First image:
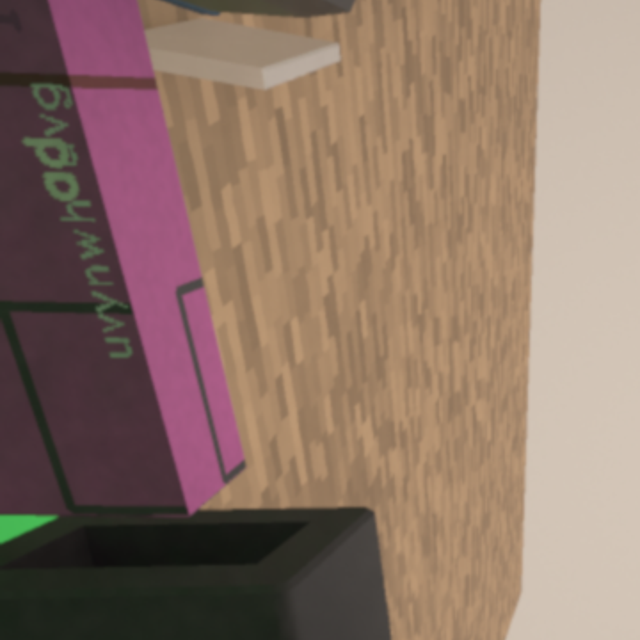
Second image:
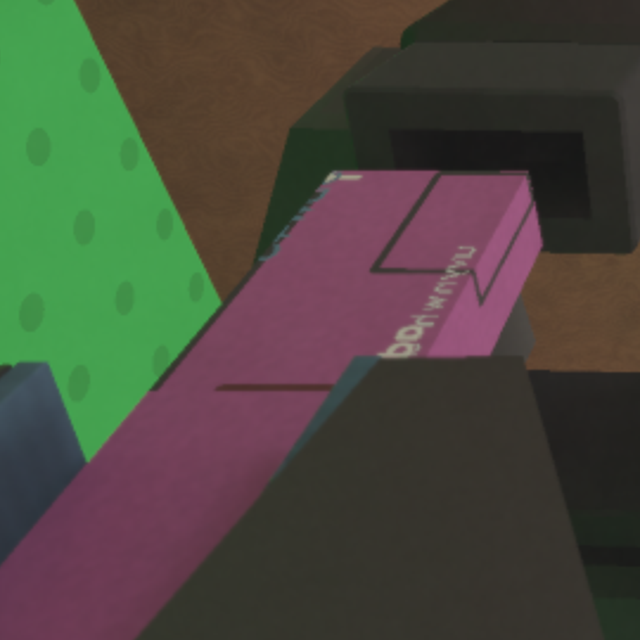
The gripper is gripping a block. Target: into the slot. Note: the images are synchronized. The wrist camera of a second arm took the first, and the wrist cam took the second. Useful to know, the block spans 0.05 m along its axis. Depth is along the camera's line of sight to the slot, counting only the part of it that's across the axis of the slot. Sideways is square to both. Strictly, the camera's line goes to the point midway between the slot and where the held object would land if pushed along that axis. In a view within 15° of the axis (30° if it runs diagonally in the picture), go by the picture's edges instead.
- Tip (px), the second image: (441, 206)
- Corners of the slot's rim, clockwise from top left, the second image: (388, 128), (582, 131), (591, 218), (403, 215)
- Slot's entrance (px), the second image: (491, 174)
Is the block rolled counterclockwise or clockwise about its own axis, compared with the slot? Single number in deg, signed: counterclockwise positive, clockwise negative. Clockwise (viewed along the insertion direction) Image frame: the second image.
0
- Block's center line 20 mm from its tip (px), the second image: (330, 377)
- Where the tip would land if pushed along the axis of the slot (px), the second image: (461, 185)
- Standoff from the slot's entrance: 4 mm
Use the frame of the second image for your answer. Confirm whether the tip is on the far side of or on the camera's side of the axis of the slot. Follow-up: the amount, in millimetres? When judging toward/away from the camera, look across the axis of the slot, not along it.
3 mm to the far side
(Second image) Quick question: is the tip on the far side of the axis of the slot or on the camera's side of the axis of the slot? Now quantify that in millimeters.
3 mm to the far side
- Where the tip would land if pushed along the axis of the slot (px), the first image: (113, 550)
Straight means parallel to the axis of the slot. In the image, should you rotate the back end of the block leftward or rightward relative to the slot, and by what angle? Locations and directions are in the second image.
Leftward, 7°
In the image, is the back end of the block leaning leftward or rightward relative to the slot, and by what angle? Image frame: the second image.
Rightward, 7°
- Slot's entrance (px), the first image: (164, 543)
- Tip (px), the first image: (99, 492)
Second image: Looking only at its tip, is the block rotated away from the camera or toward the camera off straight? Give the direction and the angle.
Toward the camera, 5°
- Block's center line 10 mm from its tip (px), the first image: (52, 346)
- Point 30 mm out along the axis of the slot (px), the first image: (60, 65)
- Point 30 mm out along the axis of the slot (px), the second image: (302, 384)
